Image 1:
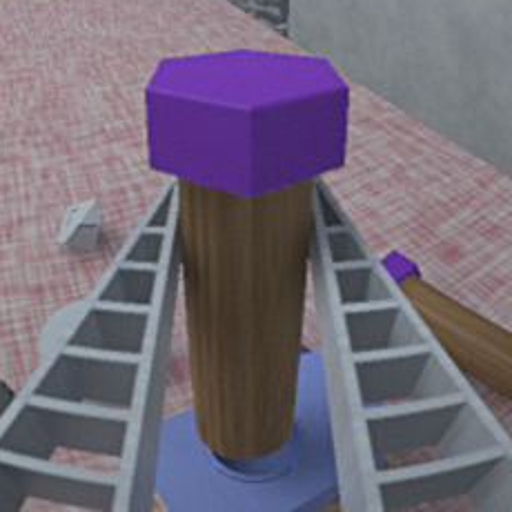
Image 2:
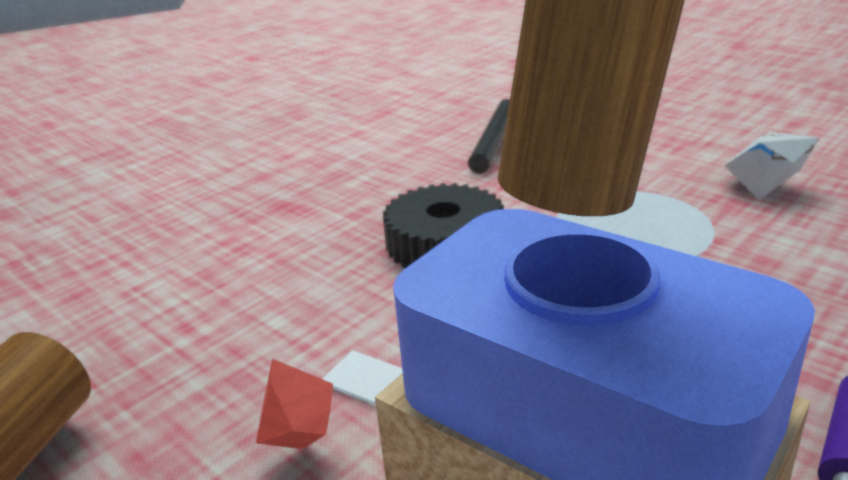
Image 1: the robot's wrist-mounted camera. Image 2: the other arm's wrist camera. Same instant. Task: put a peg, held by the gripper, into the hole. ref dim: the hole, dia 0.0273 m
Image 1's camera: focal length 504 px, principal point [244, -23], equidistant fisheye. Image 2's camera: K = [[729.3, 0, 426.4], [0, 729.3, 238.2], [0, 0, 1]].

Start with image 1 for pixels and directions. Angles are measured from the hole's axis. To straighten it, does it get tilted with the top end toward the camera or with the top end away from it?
Top toward
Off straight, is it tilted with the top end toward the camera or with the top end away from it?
Top away
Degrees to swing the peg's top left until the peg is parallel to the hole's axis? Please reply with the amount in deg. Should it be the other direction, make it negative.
0.2
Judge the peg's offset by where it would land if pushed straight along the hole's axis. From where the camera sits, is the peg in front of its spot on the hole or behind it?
in front
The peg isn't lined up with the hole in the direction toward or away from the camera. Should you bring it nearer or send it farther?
Farther
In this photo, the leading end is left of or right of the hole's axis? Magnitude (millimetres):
3.0 mm left
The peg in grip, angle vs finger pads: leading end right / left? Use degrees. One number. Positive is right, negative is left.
-0.4
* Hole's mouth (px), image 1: [254, 437]
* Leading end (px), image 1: [244, 423]
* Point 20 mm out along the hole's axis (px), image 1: [255, 412]
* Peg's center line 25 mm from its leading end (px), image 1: [244, 370]
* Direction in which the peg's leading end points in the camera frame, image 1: [0.00, 1.00, 0.08]
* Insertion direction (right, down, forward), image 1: [0.00, 0.97, 0.26]
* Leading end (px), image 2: [565, 187]
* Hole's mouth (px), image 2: [581, 268]
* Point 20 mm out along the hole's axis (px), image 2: [585, 178]
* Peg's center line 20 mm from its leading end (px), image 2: [585, 85]
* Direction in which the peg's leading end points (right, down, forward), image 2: [-0.10, 0.89, 0.45]
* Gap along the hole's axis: 17.4 mm
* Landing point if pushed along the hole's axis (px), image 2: [562, 263]
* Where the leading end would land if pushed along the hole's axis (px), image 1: [244, 444]
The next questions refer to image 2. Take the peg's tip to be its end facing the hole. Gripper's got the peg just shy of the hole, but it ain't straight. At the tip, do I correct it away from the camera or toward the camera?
Away
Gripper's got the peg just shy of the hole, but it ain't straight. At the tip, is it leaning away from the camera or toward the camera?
Toward
